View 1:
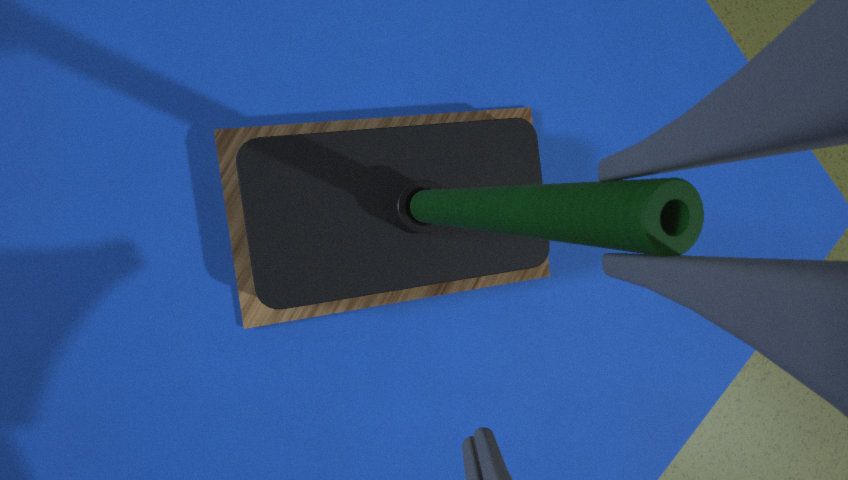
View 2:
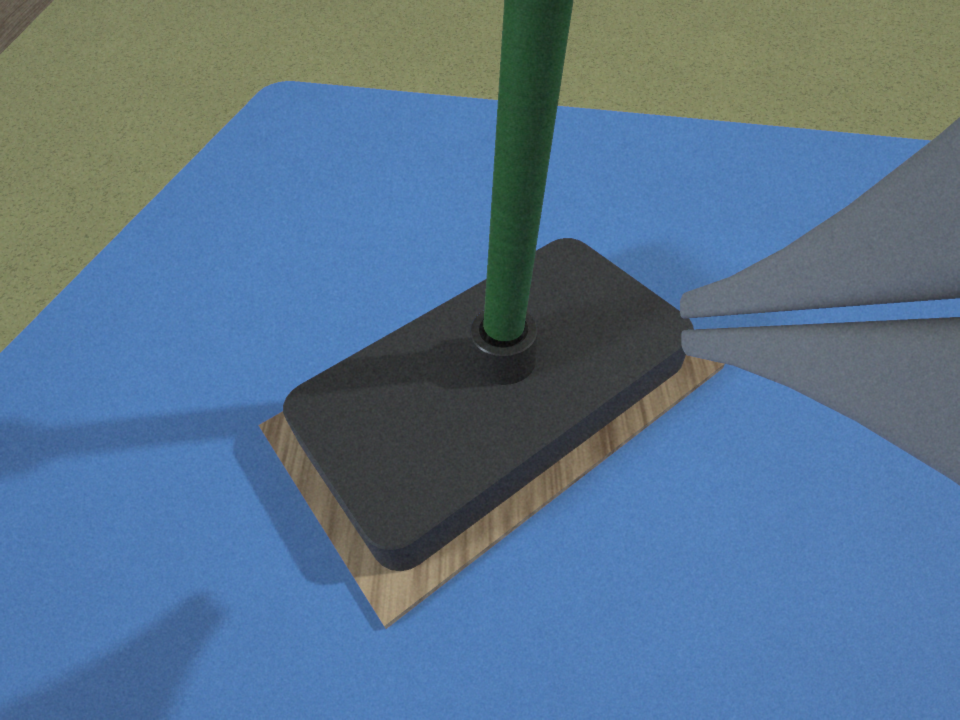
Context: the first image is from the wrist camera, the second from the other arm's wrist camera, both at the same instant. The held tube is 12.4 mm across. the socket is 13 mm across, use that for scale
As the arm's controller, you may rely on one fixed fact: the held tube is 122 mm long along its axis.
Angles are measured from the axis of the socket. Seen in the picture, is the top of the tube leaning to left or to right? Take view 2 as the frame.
right
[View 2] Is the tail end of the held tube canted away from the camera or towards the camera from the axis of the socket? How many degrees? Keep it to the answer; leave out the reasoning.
Towards, 2°
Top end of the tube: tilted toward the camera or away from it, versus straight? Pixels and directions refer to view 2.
Toward
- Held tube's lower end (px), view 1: (425, 206)
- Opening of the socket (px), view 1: (424, 206)
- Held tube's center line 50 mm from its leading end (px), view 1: (480, 208)
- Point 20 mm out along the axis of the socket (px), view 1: (439, 203)
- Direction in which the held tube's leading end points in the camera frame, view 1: [-0.32, -0.09, 0.94]
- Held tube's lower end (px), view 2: (503, 325)
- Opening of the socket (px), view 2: (503, 328)
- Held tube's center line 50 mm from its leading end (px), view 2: (518, 188)
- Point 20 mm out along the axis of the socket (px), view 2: (502, 281)
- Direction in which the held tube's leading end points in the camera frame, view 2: [-0.04, 0.60, 0.80]
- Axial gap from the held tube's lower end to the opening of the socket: 1.7 mm
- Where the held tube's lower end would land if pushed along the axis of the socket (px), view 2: (503, 328)
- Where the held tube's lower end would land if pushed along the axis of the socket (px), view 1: (424, 206)
